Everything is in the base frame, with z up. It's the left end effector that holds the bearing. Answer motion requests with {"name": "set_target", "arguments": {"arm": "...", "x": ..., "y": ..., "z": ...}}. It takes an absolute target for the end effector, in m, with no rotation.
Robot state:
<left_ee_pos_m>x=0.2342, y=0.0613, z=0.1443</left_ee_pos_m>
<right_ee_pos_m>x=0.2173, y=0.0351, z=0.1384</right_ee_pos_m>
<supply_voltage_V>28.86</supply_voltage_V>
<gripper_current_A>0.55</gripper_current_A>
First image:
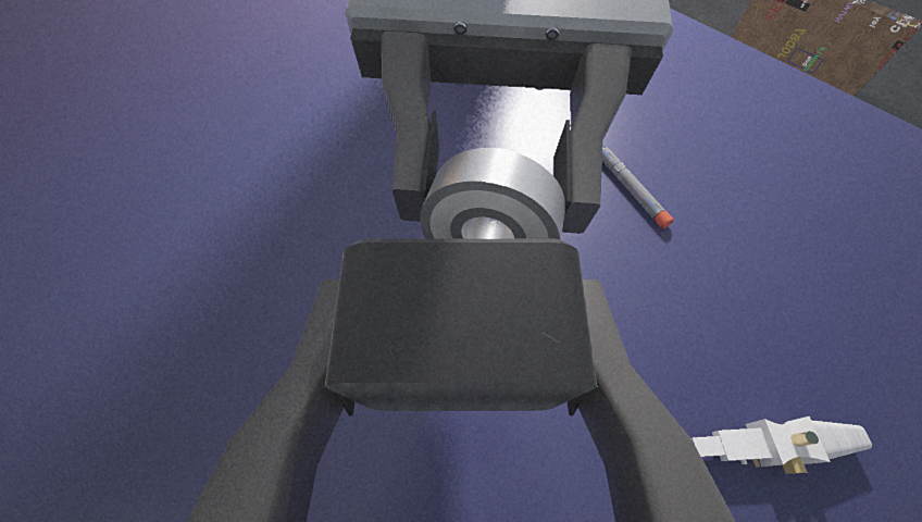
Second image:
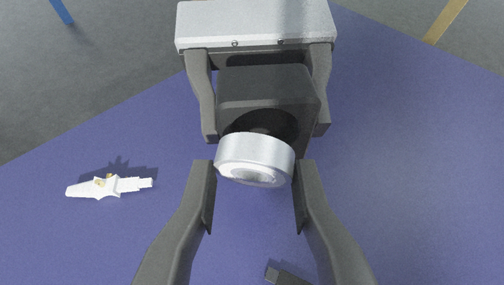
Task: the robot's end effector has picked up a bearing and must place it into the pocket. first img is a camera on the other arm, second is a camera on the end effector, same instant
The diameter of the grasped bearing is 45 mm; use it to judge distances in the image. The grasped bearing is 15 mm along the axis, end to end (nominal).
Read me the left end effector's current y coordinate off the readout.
0.0613

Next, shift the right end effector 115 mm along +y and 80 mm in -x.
{"name": "set_target", "arguments": {"arm": "right", "x": 0.1373, "y": 0.1501, "z": 0.1384}}

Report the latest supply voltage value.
28.86 V
